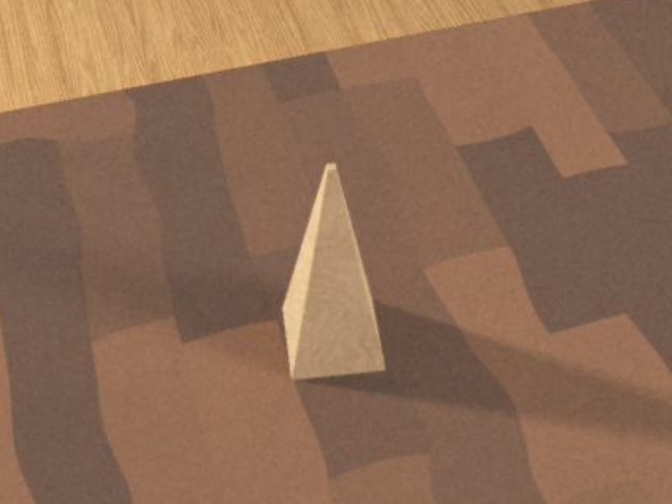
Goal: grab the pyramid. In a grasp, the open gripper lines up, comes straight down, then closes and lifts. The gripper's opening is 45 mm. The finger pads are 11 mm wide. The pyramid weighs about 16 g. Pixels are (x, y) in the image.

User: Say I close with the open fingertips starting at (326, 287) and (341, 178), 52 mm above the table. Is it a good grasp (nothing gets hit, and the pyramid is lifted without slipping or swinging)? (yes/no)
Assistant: yes
